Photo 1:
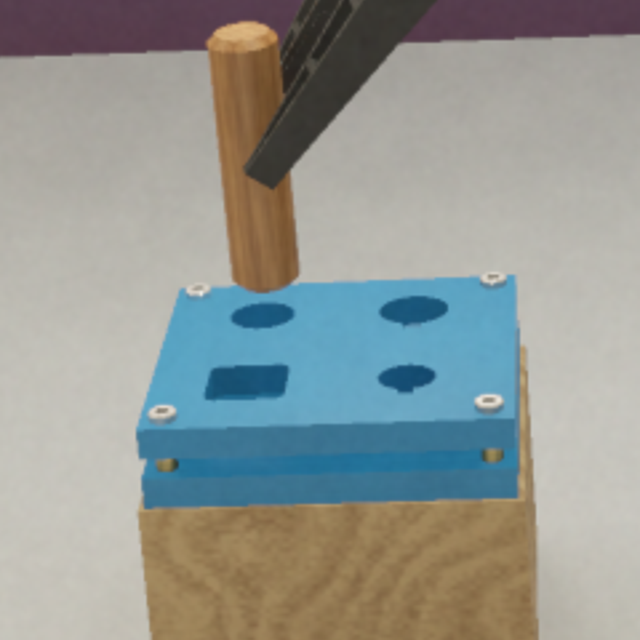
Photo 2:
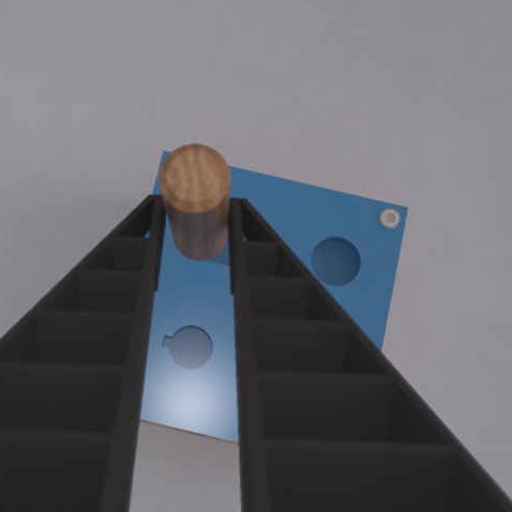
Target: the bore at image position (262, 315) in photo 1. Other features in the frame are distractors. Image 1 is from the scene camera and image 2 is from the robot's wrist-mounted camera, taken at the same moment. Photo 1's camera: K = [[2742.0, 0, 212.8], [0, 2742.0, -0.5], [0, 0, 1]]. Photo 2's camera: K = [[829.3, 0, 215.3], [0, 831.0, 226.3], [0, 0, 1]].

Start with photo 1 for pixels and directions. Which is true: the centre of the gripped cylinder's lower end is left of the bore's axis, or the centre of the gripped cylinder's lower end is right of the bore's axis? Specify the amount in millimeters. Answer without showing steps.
right, 2 mm
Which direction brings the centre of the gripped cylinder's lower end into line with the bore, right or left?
left
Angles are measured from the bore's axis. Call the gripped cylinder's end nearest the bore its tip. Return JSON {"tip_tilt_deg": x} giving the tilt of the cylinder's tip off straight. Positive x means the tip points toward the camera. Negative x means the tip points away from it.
{"tip_tilt_deg": -2}
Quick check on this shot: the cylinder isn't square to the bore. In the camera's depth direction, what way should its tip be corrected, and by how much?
Toward the camera, 2°
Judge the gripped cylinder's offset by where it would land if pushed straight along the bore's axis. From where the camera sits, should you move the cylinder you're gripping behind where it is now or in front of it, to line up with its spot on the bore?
Behind
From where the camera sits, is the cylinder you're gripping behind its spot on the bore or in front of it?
In front
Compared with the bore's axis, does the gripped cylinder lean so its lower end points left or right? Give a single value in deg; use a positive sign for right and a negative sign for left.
1
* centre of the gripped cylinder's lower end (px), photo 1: (266, 282)
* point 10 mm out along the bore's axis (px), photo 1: (259, 277)
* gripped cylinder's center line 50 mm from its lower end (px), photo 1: (246, 76)
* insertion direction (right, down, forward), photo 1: [0.09, 0.96, 0.28]
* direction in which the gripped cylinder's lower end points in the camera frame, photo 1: [0.10, 0.94, 0.31]
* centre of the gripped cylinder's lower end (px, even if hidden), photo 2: (200, 235)
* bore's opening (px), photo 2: (335, 261)
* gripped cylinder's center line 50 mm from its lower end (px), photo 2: (195, 188)
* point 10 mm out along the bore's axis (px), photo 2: (341, 255)
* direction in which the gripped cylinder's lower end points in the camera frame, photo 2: [0.00, 0.22, 0.97]
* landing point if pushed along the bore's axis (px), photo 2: (198, 251)
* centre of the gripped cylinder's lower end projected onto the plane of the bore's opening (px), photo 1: (276, 389)
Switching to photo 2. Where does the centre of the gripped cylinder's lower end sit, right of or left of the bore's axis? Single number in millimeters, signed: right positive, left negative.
-44
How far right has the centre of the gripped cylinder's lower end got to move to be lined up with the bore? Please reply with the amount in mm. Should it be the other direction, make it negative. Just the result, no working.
44
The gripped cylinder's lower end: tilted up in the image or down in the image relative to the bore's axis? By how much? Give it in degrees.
down, 1°
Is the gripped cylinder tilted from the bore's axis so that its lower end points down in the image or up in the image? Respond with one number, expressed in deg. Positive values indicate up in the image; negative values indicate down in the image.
-1
